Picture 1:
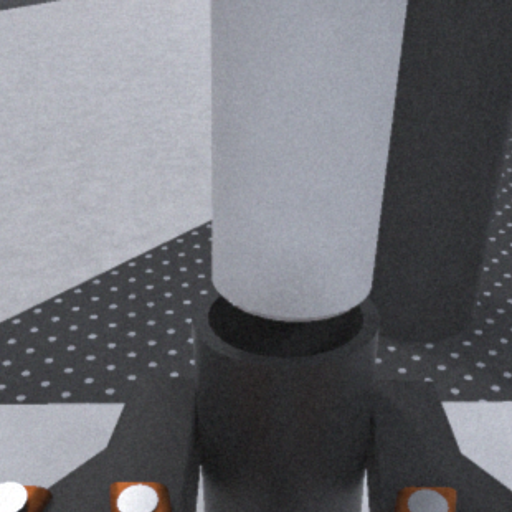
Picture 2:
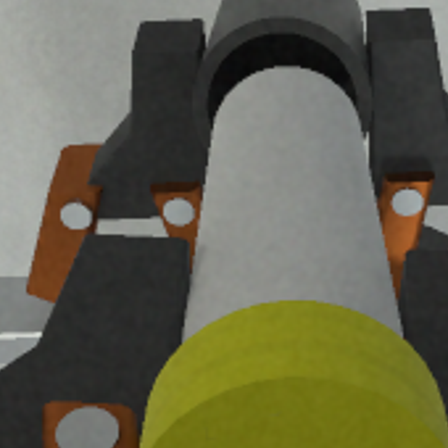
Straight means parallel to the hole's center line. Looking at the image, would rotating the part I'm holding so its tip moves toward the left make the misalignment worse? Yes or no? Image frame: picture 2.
Yes
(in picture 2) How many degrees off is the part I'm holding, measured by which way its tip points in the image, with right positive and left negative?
-2°
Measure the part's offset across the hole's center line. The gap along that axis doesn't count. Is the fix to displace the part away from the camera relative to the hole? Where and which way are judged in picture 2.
No
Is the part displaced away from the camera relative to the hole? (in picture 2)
Yes
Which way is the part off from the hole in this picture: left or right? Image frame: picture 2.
right
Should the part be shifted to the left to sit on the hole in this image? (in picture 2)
Yes
